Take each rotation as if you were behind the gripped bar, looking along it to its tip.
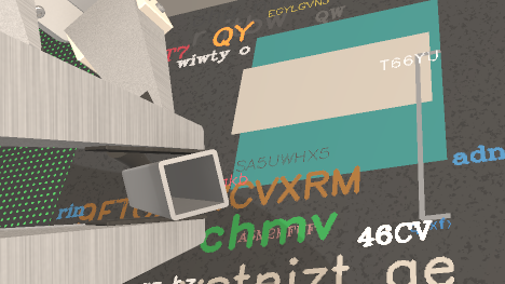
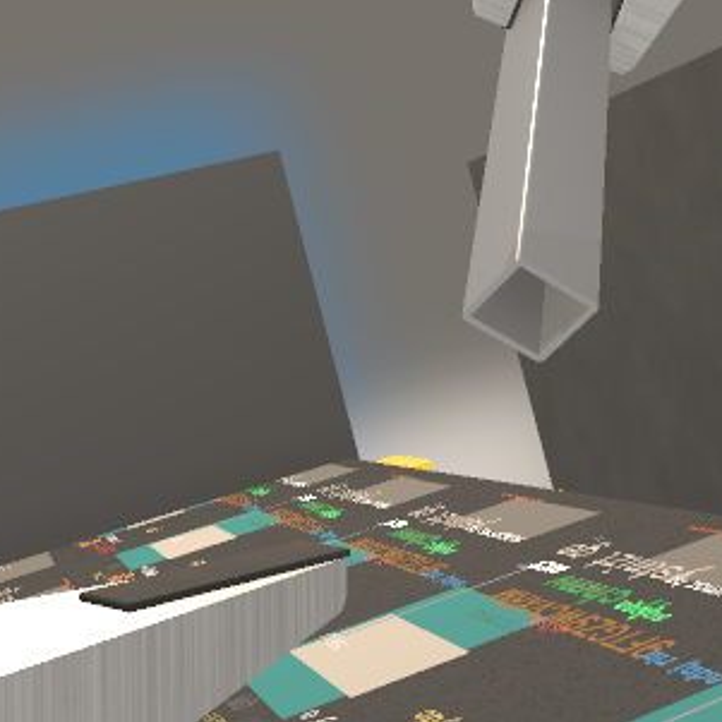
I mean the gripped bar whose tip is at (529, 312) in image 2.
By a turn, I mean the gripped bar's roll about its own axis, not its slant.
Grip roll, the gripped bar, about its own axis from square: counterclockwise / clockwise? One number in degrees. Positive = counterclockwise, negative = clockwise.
+13
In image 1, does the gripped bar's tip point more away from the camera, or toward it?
Away
